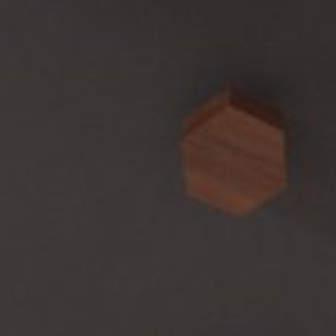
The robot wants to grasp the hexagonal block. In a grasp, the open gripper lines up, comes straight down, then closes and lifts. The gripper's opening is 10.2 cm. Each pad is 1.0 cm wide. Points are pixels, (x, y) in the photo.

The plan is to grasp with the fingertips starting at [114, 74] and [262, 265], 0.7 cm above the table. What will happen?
A finger catches its edge, and pushes it aside.
